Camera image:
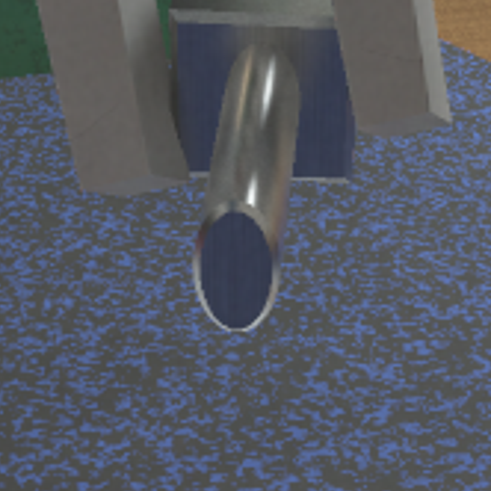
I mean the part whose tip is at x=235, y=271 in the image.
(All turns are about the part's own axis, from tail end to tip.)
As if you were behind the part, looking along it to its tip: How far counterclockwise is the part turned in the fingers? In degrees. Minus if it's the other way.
18
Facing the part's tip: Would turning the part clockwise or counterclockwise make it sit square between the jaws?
counterclockwise
